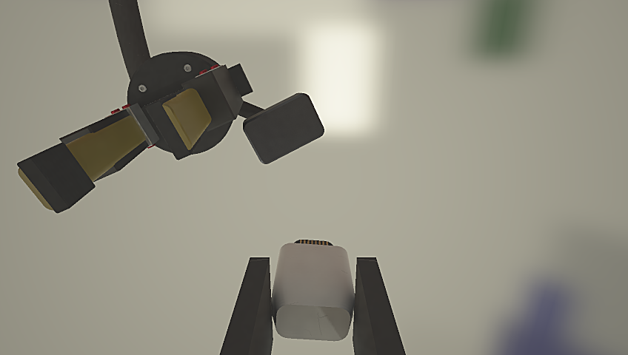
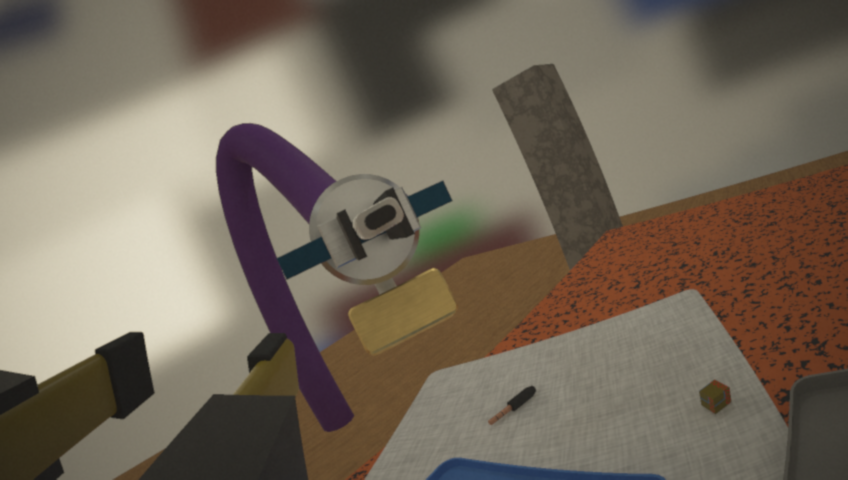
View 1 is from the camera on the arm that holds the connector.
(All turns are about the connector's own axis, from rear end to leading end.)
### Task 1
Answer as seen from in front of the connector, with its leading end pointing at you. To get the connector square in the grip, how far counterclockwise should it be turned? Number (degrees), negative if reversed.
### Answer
-4.3

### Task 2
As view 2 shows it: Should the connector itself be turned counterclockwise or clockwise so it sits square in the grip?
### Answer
clockwise
